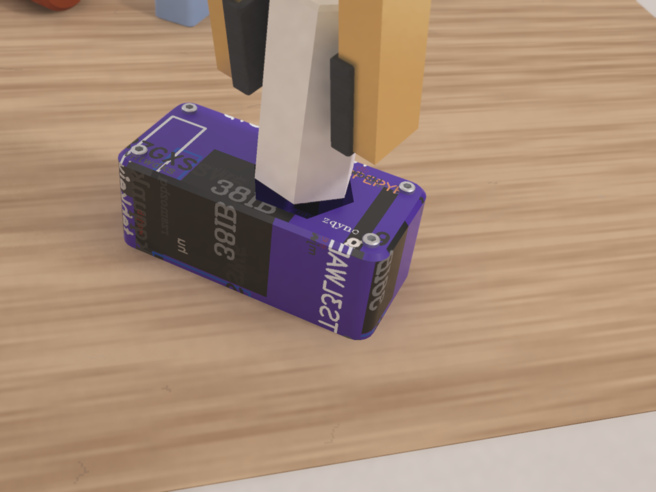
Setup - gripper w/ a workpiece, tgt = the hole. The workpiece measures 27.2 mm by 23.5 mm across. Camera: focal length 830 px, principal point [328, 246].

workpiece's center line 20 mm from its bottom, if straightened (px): [311, 110]
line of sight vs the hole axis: 53°
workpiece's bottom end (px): [304, 175]

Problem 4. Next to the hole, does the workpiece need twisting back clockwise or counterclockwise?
counterclockwise
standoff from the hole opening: 1.8 mm
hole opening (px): [303, 183]

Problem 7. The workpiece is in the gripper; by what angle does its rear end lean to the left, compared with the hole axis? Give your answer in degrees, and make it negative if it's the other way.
-1

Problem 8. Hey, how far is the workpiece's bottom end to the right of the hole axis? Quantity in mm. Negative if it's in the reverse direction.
+0.1
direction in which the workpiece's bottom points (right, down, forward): [-0.13, 0.73, 0.67]

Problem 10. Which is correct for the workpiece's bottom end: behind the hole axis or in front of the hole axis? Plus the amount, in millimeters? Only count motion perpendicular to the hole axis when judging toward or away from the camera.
0.9 mm behind
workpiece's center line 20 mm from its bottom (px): [313, 111]
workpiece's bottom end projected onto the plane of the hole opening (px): [303, 181]

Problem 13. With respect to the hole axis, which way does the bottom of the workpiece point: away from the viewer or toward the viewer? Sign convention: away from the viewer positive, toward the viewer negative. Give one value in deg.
0
